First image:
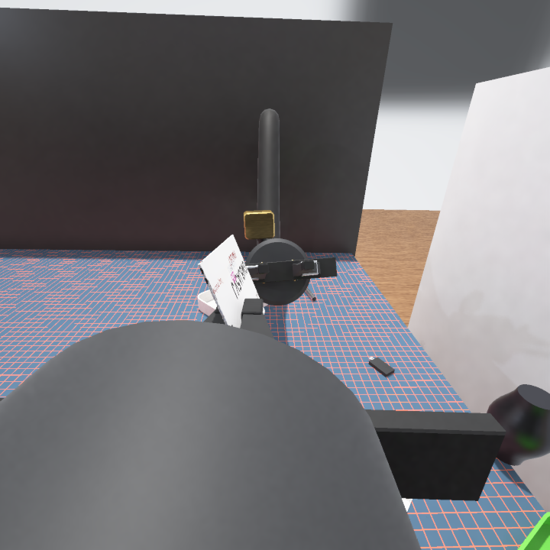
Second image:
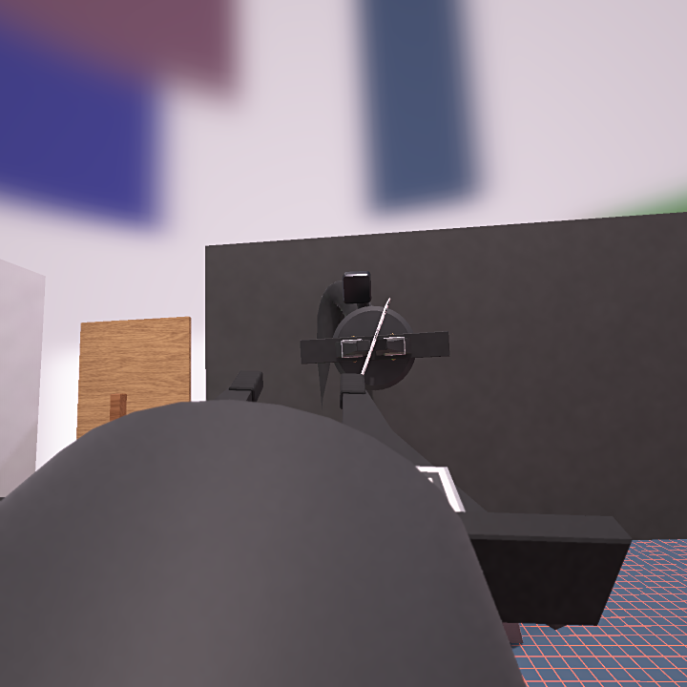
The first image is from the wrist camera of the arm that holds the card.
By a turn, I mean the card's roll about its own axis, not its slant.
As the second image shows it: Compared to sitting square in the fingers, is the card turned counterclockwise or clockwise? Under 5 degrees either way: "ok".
clockwise
